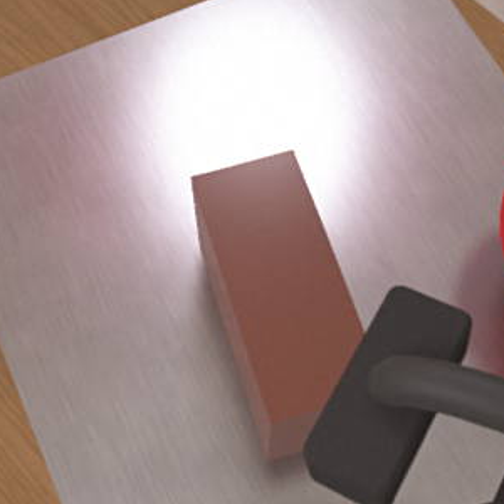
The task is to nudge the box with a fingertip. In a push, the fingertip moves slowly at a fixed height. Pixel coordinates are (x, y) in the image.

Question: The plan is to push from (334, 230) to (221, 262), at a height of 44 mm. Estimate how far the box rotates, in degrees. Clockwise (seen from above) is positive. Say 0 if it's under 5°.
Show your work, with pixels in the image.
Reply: In the image, it goes mostly left.
The center of mass is at (280, 308).
The push's line passes above the center of mass.
Pushing left, above the center of mass, turns it counterclockwise.
Answer: -37
